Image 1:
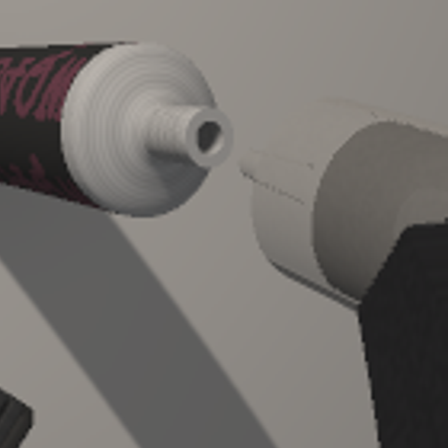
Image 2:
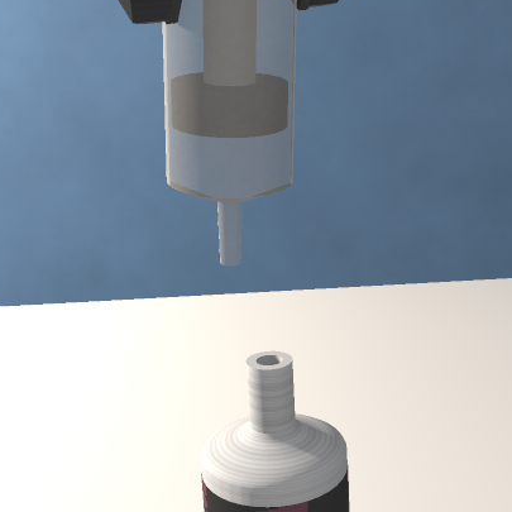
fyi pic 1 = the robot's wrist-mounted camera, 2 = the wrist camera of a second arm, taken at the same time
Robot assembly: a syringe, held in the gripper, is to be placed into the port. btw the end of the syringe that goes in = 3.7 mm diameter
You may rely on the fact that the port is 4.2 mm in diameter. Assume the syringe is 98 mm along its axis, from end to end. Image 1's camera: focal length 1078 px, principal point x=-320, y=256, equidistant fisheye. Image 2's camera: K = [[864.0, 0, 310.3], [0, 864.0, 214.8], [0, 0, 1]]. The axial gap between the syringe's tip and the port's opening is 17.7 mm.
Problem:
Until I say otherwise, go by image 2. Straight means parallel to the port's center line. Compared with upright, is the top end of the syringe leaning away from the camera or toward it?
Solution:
toward
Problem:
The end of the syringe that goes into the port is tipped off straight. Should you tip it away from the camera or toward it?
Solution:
toward
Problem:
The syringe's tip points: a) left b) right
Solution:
a
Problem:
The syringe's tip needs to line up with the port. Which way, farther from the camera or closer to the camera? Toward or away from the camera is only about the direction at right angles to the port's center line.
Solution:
farther
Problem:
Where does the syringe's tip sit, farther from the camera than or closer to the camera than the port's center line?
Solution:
closer
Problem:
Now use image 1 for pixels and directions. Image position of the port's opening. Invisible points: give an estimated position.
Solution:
x=209, y=138
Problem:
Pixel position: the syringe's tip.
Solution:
x=249, y=163
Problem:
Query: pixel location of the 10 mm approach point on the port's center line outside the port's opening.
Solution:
x=256, y=143
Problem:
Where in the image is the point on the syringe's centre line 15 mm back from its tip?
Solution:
x=338, y=196
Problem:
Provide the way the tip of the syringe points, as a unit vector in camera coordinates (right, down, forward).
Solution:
[-0.11, -0.27, 0.96]
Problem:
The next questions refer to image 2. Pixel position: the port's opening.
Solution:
x=269, y=360
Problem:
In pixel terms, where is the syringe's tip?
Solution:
x=230, y=262
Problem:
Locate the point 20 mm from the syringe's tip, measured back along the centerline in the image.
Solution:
x=230, y=129
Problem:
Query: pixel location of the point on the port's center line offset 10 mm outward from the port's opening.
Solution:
x=266, y=300
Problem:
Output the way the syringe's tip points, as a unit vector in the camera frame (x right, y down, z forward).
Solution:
[-0.03, 0.95, 0.32]
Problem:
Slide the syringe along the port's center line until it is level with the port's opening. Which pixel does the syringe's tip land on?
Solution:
x=237, y=373
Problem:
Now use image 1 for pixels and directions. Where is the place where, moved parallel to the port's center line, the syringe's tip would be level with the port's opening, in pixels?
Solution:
x=165, y=150
